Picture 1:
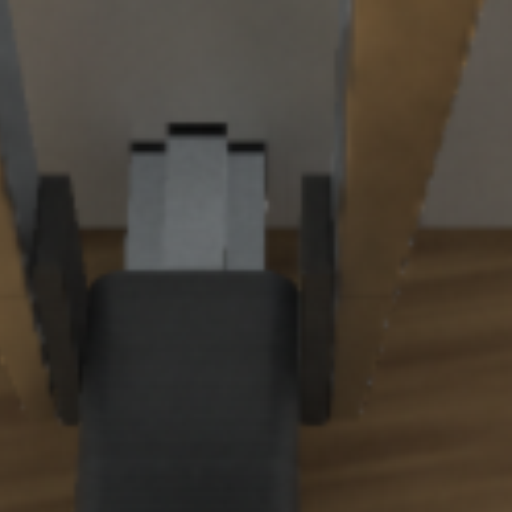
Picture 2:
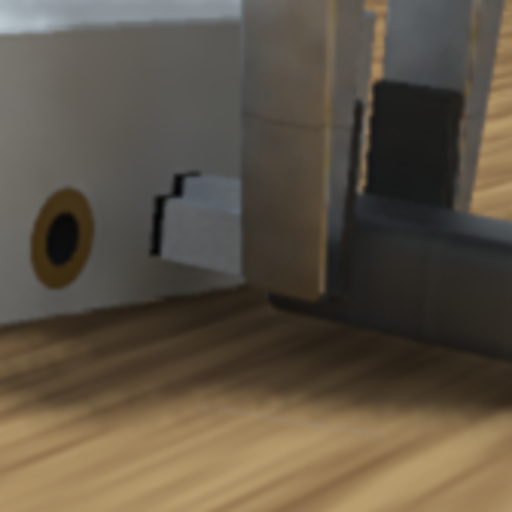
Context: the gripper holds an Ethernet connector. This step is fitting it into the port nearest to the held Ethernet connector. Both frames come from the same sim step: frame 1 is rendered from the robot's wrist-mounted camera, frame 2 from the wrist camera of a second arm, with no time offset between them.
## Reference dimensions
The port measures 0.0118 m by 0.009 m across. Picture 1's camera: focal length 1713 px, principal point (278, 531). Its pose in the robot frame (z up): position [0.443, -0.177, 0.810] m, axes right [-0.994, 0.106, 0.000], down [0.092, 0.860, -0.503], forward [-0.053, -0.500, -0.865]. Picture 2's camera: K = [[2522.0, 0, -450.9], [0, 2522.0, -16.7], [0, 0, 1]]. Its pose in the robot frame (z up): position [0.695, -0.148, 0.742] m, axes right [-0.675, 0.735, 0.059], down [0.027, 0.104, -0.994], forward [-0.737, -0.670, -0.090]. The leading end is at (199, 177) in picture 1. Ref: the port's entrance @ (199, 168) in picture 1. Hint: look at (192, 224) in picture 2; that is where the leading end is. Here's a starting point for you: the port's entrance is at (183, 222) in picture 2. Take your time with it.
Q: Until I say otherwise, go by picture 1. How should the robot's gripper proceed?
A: It's lined up and straight, so push it straight in.
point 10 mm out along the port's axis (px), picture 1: (196, 255)
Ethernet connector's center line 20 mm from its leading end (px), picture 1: (194, 359)
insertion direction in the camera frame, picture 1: [0.00, -0.86, 0.50]
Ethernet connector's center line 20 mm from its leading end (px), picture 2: (352, 257)
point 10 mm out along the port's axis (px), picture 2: (260, 238)
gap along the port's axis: 0.001 m
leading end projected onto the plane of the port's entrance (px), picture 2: (183, 222)
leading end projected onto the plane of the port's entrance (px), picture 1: (200, 168)
